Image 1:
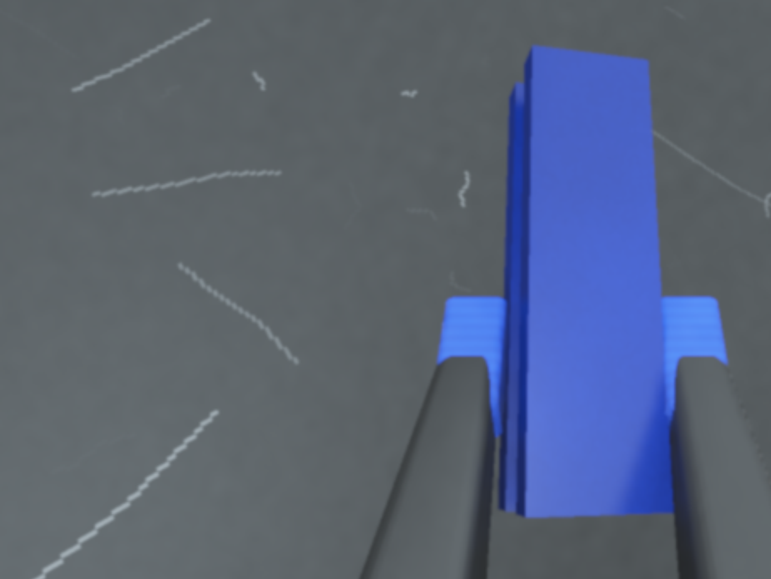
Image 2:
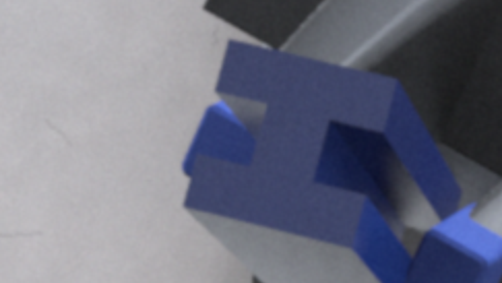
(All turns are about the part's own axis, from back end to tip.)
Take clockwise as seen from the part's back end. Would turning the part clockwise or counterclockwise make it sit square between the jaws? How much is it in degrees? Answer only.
16° counterclockwise
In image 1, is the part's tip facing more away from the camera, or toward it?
Away
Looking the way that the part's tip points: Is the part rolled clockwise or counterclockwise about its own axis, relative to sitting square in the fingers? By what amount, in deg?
16° clockwise
